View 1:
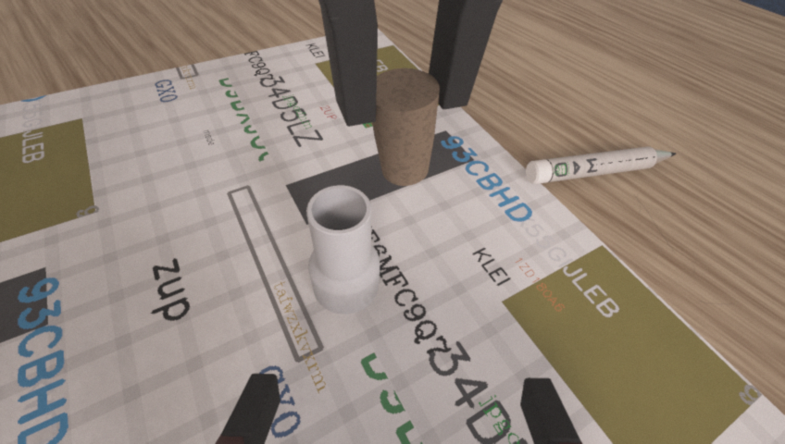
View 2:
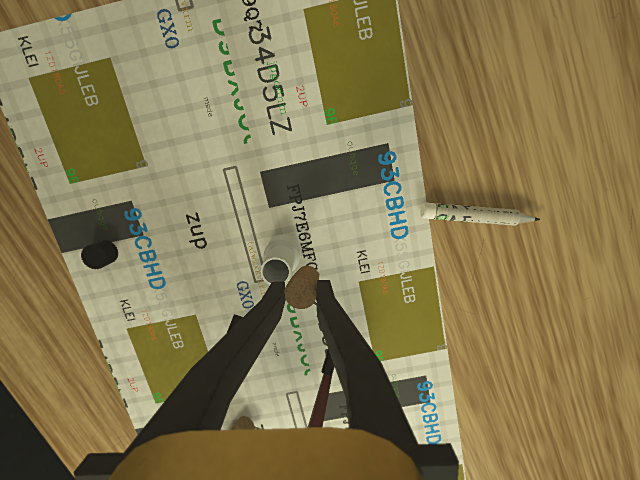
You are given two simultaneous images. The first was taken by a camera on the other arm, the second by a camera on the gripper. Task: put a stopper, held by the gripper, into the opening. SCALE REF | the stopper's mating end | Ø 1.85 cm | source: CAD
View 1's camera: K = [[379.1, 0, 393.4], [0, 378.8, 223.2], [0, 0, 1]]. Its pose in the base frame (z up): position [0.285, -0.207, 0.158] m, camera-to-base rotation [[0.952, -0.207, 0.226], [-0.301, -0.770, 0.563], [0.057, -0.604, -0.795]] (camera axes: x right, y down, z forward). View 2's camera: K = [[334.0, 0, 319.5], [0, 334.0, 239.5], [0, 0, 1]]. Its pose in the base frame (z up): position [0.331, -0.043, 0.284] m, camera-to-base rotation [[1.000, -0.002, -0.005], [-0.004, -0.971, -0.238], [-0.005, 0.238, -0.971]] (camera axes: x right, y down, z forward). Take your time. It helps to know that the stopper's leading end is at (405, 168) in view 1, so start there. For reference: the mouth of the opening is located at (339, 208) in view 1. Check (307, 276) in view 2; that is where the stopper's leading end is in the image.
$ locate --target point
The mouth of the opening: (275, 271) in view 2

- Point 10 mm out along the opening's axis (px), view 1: (337, 189)
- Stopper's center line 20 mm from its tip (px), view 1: (404, 120)
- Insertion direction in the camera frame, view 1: [-0.06, 0.60, 0.80]
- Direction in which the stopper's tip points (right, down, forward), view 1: [0.04, 0.58, 0.81]
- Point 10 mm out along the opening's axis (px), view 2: (273, 276)
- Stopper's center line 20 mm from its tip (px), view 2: (303, 287)
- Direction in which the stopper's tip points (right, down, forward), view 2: [0.10, -0.23, 0.97]
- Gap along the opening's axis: 12.7 mm
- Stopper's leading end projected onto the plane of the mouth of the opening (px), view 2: (308, 270)
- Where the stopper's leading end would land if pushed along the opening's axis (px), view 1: (402, 193)
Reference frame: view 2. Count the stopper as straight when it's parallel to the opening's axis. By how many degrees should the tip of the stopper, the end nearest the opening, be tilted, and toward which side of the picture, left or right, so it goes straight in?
6° to the left
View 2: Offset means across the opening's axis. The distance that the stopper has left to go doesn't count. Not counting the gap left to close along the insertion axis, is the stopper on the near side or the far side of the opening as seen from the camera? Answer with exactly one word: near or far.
near
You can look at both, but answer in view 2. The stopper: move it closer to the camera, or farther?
Farther
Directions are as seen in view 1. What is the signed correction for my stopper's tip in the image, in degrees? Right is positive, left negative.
-6°
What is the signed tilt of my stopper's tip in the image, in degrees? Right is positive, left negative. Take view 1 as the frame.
6°
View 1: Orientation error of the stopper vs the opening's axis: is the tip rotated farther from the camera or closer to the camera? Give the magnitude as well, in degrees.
1 degree farther
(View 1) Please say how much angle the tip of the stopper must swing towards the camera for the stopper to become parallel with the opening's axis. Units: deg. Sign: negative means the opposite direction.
+1
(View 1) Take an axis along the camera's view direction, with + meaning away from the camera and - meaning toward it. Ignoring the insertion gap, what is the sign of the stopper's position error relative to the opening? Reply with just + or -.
+
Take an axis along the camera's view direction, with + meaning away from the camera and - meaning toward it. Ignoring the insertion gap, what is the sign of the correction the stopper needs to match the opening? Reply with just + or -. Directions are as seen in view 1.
-
